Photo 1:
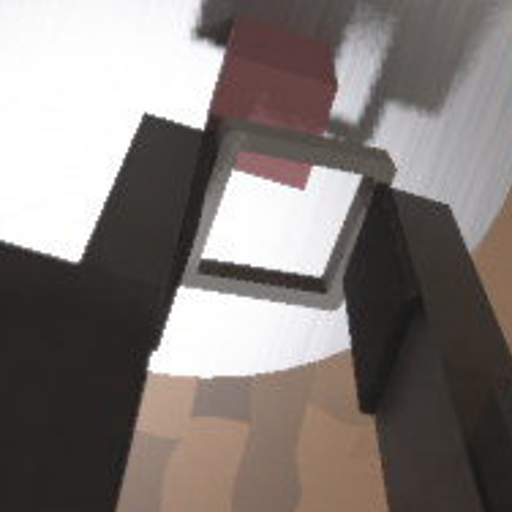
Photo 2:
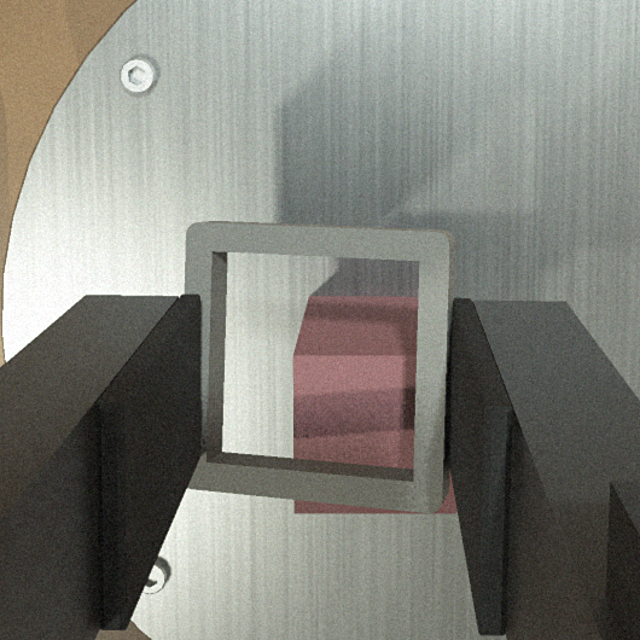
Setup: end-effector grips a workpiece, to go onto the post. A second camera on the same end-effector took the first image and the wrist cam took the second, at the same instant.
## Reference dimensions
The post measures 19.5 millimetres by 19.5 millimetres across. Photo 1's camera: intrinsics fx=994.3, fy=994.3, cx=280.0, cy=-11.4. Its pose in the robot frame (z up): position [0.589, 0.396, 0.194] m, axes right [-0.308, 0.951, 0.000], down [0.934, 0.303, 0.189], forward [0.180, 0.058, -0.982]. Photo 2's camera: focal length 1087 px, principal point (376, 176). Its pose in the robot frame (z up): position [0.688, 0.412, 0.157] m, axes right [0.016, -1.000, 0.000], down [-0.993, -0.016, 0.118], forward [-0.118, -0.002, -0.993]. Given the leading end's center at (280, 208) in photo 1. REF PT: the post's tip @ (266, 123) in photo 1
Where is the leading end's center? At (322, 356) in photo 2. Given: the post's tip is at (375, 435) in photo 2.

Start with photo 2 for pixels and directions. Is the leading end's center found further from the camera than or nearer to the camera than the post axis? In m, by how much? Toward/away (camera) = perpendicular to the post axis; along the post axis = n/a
0.0109 m nearer

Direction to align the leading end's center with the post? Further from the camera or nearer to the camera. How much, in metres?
0.0109 m further

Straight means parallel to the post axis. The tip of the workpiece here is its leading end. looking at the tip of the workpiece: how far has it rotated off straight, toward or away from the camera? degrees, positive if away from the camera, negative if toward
+6°

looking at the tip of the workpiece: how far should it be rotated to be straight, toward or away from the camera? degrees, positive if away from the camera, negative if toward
-6°

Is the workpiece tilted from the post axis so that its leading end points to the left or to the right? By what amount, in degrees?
14° right

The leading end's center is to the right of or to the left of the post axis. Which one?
left

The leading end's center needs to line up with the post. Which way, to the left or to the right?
right

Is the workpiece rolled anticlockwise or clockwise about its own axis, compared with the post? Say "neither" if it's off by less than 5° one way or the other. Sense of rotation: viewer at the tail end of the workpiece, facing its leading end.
neither
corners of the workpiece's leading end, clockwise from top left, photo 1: (223, 114), (391, 149), (331, 294), (169, 267)
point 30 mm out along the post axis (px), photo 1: (263, 192)
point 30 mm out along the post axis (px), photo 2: (375, 552)
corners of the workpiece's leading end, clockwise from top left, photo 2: (203, 220), (457, 230), (449, 501), (195, 476)
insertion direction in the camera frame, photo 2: [0.00, -0.12, 0.99]
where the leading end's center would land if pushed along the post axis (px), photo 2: (325, 341)
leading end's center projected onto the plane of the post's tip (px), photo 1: (280, 193)

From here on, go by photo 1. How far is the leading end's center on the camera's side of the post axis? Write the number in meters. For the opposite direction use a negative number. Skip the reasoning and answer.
-0.0126

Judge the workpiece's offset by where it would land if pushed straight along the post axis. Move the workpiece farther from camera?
No
